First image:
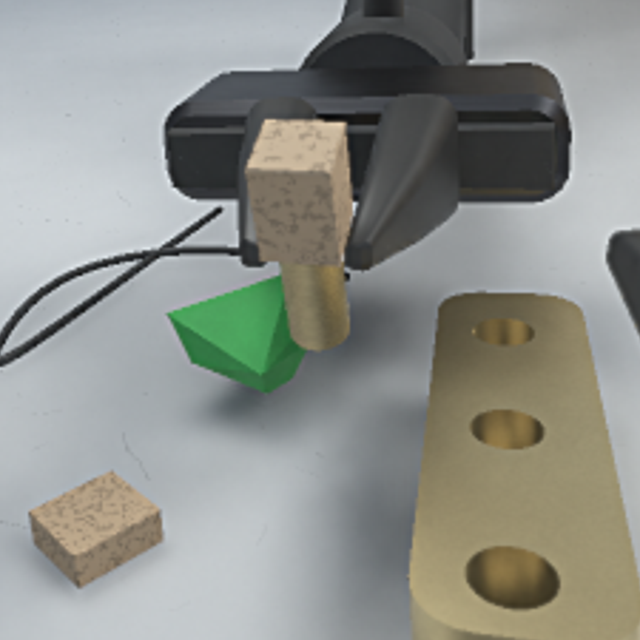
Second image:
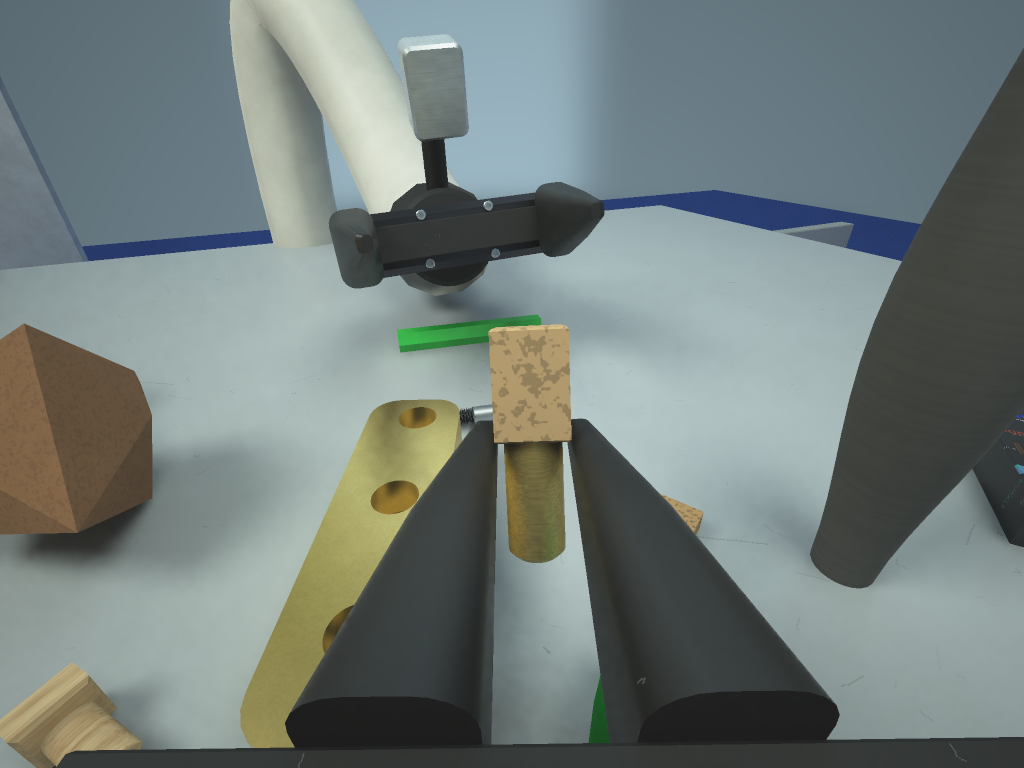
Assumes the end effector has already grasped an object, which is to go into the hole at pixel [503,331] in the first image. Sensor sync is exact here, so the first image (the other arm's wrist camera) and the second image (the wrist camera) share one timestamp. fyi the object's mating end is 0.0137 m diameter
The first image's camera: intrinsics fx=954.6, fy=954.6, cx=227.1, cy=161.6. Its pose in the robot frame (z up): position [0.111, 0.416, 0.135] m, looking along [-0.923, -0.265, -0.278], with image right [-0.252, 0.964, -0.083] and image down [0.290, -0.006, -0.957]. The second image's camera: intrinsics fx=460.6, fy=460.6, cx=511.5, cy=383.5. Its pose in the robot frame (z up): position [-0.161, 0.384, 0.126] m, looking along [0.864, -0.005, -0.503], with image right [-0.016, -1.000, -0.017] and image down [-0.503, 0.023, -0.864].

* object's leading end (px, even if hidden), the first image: [320, 331]
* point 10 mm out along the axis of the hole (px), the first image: [503, 292]
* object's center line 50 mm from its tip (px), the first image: [297, 160]
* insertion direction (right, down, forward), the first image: [0.08, 0.96, 0.28]
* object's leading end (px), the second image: [537, 551]
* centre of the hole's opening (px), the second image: [356, 632]
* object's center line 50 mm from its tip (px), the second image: [529, 344]
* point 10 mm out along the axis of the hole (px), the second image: [347, 603]
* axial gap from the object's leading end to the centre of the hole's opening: 6 mm
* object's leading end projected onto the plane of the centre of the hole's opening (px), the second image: [537, 567]
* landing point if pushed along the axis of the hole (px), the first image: [321, 355]

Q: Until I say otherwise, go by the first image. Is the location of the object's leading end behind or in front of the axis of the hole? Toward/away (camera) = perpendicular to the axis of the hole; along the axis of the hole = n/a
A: in front

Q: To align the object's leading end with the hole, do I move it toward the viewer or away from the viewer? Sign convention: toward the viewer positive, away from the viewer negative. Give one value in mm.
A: -12

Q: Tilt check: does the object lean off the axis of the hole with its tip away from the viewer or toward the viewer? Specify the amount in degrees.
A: away, 22 degrees

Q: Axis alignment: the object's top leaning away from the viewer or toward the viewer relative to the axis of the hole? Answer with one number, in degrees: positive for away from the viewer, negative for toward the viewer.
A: -22

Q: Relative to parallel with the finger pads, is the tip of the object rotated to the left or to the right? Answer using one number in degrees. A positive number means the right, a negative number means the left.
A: -2

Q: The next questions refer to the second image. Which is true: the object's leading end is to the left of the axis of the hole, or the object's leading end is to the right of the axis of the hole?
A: right

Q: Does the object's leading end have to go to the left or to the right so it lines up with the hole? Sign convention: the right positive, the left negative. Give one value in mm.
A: -43
